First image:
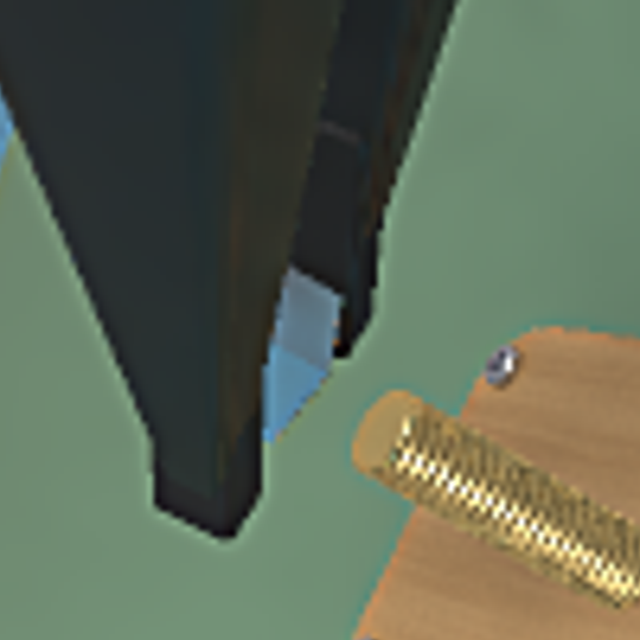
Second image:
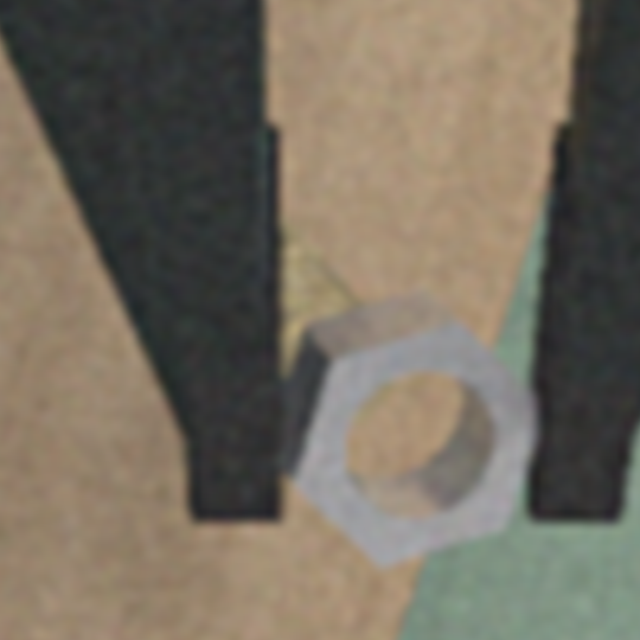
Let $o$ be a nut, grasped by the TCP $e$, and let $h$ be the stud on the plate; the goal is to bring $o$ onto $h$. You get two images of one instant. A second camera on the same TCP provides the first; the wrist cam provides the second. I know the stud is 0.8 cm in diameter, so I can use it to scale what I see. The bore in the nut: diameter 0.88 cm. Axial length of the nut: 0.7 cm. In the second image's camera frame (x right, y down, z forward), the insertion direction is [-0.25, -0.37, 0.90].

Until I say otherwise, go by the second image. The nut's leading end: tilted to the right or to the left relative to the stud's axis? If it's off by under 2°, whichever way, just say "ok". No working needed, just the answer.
ok
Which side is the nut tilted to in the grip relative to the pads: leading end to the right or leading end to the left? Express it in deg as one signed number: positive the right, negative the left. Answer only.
-15
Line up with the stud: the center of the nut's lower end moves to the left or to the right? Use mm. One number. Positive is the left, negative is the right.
0.0
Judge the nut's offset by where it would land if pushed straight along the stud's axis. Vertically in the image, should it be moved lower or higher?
Lower
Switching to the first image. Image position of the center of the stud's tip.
(380, 430)
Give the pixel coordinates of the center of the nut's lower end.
(288, 367)
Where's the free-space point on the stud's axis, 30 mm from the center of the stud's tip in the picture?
(80, 260)
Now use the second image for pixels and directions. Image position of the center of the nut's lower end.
(386, 405)
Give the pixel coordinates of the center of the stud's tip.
(337, 371)
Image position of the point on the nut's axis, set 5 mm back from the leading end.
(411, 435)
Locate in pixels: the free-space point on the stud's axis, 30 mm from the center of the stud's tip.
(485, 560)
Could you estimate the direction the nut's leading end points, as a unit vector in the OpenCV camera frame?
[-0.26, -0.36, 0.90]
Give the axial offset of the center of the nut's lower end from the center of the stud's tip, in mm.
10.9
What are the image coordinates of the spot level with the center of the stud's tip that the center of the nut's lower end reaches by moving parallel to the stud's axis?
(337, 344)
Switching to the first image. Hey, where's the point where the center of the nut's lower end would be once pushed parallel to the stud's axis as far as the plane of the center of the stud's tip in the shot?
(392, 427)
